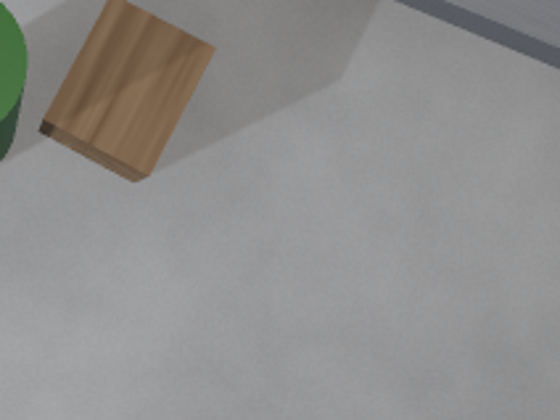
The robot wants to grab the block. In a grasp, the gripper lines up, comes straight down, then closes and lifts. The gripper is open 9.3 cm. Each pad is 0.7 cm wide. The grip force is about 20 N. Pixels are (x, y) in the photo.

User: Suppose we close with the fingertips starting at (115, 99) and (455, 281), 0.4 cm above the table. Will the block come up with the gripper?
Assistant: No
